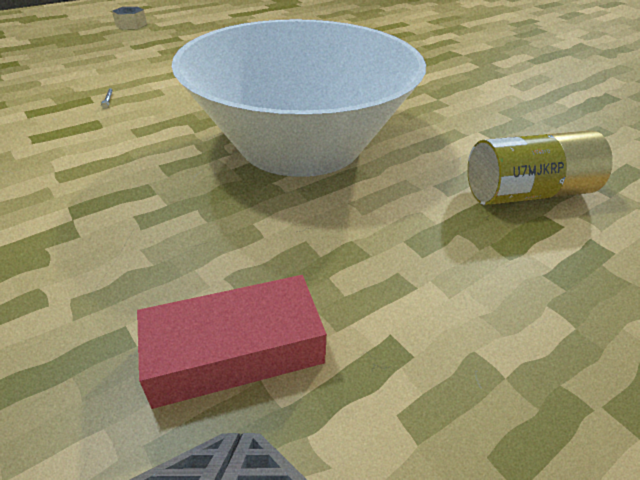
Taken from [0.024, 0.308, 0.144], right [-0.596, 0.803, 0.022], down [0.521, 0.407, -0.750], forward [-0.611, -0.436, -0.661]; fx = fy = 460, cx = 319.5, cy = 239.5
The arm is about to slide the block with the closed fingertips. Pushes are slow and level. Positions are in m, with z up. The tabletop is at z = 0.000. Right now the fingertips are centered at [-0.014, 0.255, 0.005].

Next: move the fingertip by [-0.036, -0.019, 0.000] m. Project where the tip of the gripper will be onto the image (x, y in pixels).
[272, 340]

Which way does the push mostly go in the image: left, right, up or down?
up

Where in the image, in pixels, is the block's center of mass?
[232, 336]

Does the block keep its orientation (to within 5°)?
No
